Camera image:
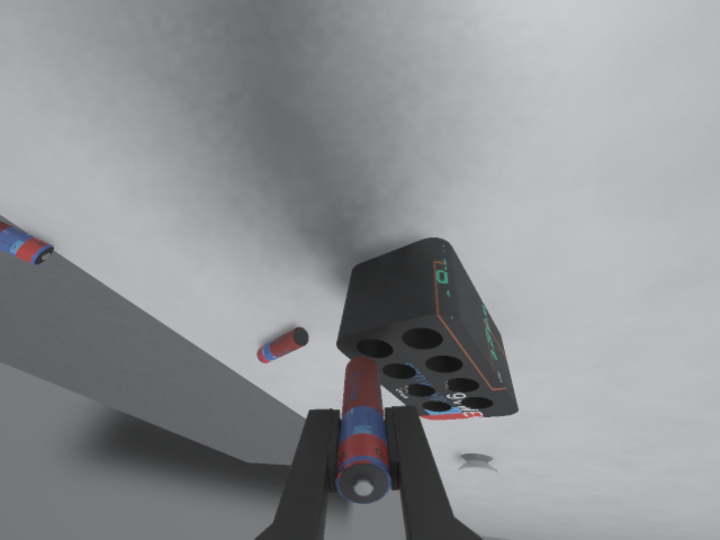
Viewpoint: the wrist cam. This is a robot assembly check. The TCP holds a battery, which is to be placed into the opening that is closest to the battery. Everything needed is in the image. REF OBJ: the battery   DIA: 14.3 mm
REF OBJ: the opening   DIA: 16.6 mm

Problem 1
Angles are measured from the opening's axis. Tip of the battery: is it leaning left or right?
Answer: Left.
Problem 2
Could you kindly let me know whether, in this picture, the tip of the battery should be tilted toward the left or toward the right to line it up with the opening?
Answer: The tip should be tilted toward the right.
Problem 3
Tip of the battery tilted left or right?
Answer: Left
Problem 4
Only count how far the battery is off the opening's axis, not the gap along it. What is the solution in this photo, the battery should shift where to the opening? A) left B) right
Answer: B
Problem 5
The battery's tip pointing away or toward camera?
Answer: away
